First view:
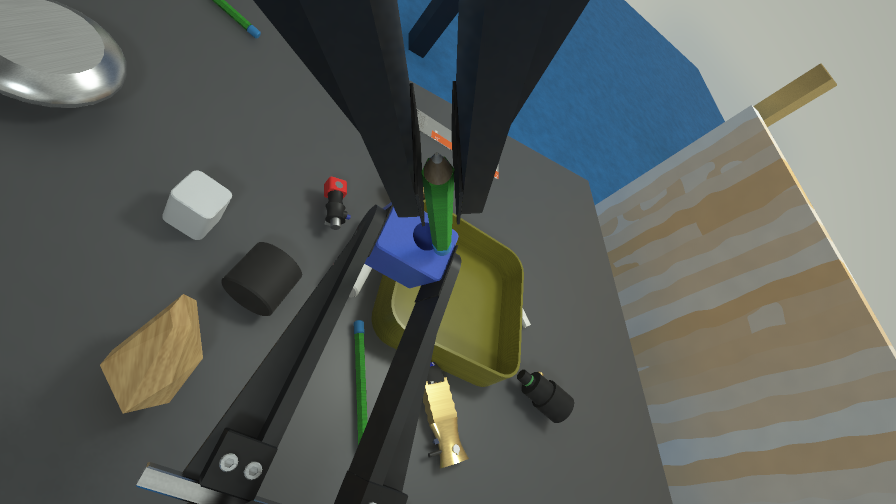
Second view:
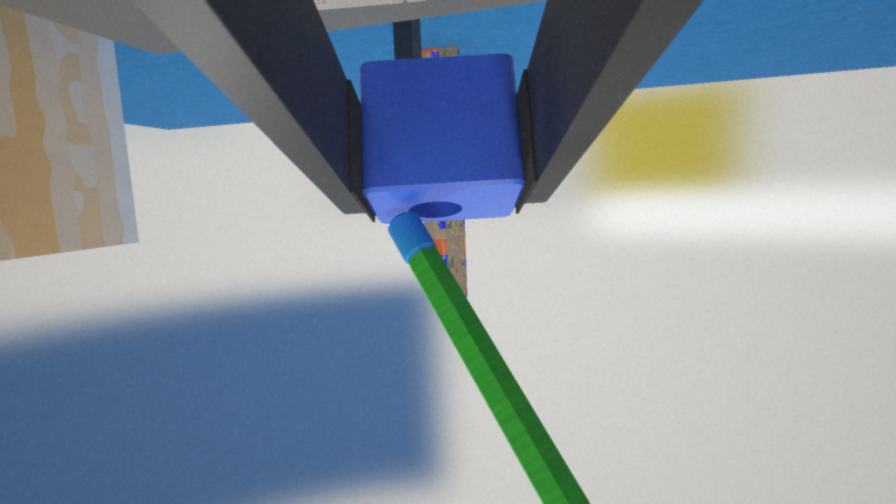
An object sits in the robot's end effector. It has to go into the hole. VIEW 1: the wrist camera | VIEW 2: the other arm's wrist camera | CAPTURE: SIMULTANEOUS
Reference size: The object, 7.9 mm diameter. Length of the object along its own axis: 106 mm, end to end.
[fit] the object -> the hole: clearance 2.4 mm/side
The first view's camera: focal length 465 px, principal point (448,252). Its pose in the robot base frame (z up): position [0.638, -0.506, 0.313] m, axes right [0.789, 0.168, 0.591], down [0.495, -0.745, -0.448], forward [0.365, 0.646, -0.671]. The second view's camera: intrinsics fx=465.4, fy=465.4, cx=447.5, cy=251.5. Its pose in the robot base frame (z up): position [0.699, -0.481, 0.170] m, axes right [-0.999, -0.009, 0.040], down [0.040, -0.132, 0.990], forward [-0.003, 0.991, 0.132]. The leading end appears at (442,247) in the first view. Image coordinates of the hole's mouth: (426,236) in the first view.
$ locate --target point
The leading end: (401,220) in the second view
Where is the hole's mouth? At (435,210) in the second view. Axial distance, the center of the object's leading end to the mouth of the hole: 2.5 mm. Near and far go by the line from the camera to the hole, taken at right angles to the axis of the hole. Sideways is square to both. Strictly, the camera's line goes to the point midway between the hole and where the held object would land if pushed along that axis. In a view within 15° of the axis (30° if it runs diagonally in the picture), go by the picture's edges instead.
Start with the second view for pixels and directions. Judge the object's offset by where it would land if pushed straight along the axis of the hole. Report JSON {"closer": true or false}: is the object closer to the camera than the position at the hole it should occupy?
{"closer": true}
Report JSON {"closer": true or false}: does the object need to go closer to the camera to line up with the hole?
{"closer": false}
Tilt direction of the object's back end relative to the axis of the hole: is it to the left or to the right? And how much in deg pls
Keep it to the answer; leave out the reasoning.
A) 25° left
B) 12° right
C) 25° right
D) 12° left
C
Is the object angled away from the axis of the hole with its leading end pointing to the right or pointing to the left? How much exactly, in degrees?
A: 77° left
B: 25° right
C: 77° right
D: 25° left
D
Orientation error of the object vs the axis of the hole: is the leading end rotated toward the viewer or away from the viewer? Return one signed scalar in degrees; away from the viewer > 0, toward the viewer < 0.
16
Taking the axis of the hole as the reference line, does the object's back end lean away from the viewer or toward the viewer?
Toward
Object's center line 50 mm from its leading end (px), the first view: (440,219)
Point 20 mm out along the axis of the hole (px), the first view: (448,226)
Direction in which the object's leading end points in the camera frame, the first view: [0.00, 0.18, 0.98]
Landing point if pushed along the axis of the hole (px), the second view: (401,210)
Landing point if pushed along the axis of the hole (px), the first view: (439,248)
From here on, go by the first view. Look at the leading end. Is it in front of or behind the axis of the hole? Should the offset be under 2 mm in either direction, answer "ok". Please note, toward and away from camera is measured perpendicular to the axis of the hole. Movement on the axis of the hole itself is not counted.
Behind
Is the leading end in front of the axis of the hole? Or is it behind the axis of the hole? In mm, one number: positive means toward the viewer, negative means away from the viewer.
-3.7
